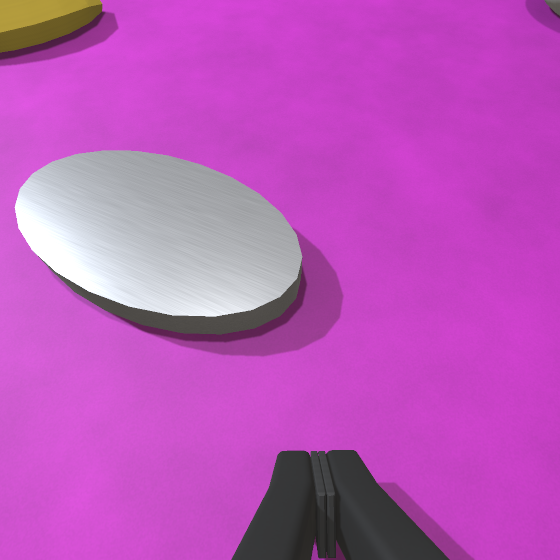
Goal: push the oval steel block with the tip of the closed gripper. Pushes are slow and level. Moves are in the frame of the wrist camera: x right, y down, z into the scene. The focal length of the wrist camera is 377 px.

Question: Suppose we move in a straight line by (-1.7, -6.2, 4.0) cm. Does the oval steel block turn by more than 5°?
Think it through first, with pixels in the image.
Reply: The push goes from (318, 477) to (264, 269).
In the image, it goes mostly up.
The center of mass is at (156, 232).
The push's line passes right of the center of mass.
Pushing up, right of the center of mass, turns it counterclockwise.
Answer: Yes

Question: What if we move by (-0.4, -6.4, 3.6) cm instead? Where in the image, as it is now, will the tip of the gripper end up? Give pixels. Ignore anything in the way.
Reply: (299, 265)

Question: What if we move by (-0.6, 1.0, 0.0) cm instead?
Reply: (298, 510)
